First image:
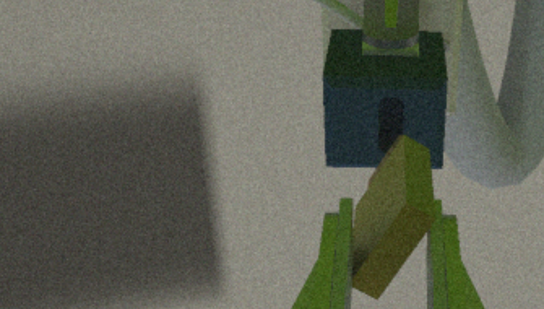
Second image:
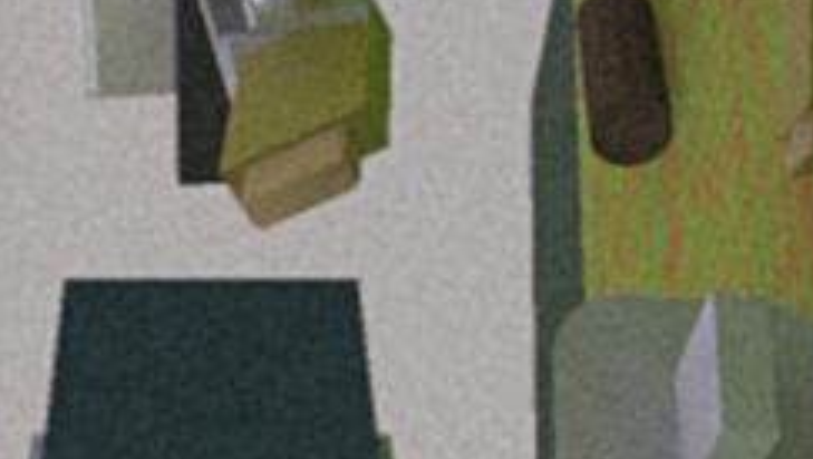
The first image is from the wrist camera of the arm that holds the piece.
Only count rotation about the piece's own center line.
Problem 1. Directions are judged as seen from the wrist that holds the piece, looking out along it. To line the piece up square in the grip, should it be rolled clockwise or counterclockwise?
counterclockwise
